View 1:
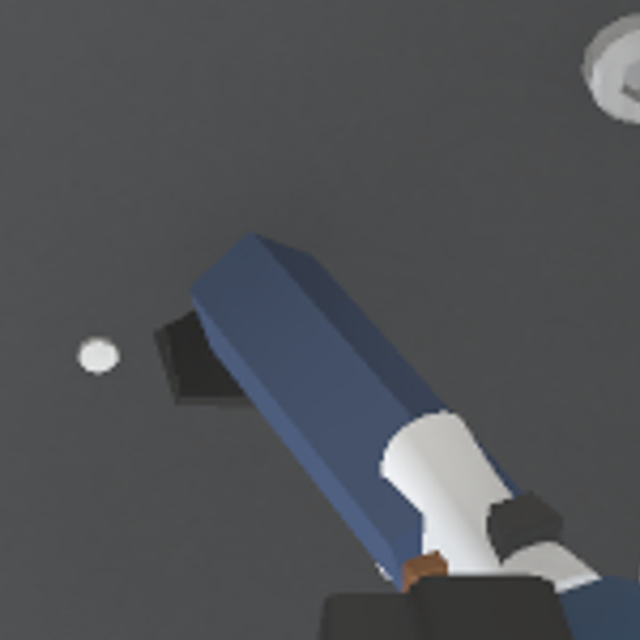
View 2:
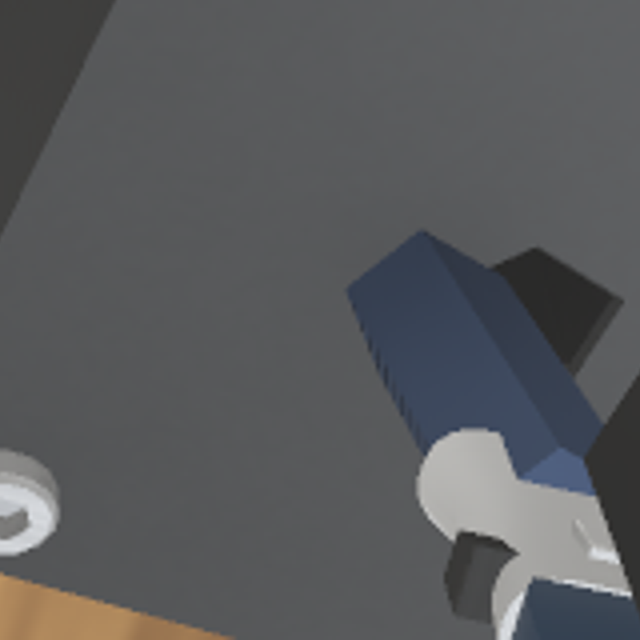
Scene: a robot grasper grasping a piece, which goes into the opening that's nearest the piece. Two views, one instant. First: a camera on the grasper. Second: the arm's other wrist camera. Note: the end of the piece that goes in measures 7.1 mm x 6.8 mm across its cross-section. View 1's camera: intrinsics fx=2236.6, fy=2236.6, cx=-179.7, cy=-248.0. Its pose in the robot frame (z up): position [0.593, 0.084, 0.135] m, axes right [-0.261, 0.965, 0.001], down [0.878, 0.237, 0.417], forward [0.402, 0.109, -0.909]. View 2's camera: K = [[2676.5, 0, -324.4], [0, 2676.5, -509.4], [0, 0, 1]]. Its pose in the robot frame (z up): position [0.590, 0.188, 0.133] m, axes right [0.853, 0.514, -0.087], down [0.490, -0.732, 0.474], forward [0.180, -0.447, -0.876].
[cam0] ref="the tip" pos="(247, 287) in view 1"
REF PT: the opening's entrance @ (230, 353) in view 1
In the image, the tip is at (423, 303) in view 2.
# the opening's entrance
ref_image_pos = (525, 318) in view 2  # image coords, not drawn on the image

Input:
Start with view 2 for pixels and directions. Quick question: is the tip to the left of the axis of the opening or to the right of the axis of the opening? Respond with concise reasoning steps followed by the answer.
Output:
Tip at (423, 303), opening at (525, 318)
Gap along the axis ≈ 1.2 mm
Pushed straight in, it lands at (418, 283)
Its miss has a component of 96.5 px to the left
Scale that way ≈ 22.65 px/mm
Offset = 96.5 / 22.65 = 4.3 mm
Final answer: Left

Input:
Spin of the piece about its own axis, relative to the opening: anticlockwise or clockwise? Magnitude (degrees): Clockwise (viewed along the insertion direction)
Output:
Anticlockwise, 4°

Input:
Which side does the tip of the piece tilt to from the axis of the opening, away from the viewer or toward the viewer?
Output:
Away

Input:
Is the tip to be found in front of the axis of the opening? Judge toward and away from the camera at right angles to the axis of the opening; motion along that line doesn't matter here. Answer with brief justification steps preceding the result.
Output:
View 2: tip at (423, 303), opening at (525, 318)
View 1: tip at (247, 287), opening at (230, 353)
Let g be the gap along the axis, d the offset away from view 2's camera, and s the offset to the right in view 2
s ≈ -4.3 mm
In view 2 it looks -1.3 mm out along the axis: 0.72 g + 0.69 d + 0.02 s = -1.3
In view 1 it looks 1.7 mm across the axis (right is positive): -0.95 d + 0.31 s = 1.7
Solving: g = 1.4 mm, d = -3.2 mm
Final answer: Yes

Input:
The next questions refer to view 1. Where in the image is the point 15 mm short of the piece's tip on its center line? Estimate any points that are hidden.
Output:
(410, 483)

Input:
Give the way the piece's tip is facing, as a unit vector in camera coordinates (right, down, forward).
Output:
[-0.33, -0.39, 0.86]

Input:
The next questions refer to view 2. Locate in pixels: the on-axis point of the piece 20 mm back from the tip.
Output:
(573, 554)

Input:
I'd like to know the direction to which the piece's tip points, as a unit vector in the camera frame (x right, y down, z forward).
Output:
[-0.01, -0.17, 0.99]

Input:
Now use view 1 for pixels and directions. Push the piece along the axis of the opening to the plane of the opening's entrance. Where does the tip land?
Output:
(243, 271)

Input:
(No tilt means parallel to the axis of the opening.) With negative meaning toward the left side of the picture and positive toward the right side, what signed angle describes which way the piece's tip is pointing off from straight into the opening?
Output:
-19°

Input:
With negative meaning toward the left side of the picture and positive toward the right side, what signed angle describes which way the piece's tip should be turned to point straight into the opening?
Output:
+19°
